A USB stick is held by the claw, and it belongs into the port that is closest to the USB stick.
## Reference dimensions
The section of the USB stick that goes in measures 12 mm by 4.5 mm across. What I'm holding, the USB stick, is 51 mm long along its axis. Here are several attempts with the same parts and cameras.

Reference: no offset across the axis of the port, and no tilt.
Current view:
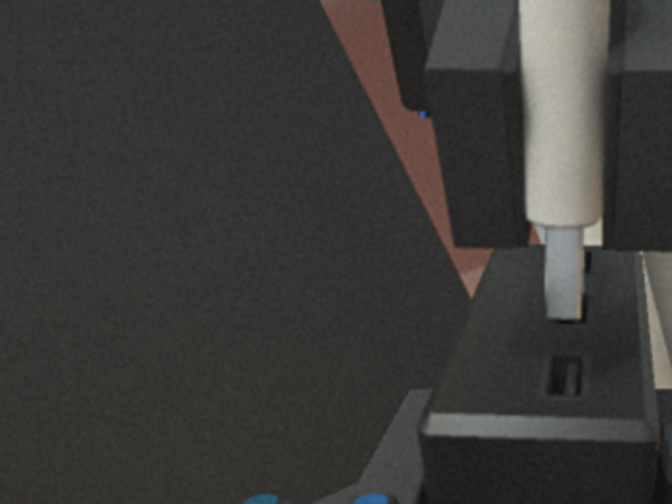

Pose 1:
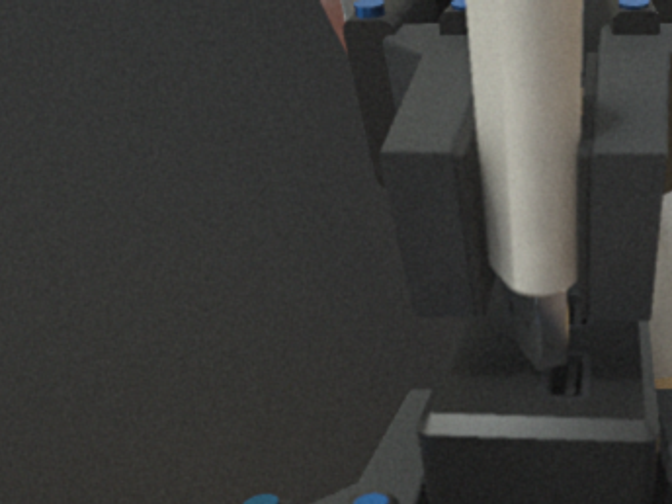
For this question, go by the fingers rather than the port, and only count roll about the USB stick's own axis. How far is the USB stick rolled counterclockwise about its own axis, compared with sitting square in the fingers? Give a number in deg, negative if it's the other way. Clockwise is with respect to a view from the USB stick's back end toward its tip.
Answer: 31
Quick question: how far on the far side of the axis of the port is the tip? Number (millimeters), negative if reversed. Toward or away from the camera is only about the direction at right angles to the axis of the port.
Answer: 0.3
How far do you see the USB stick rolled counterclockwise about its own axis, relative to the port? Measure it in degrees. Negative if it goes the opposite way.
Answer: 31
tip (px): (535, 346)

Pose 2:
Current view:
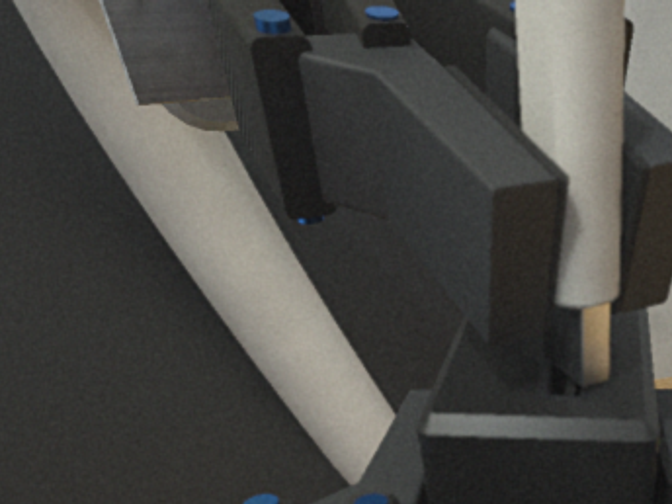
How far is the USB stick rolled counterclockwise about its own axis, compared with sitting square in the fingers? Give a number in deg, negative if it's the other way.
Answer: 0
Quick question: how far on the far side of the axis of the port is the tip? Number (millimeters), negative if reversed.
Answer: 0.6
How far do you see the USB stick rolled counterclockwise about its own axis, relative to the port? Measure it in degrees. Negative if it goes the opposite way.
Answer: 33
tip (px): (575, 368)

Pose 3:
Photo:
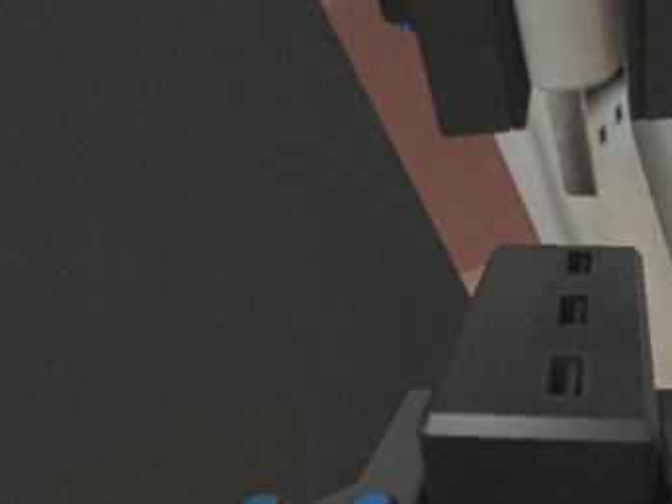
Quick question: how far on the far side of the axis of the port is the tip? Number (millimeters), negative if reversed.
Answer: 0.0
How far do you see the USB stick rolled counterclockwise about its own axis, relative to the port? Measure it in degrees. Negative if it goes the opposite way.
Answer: -21
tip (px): (600, 172)
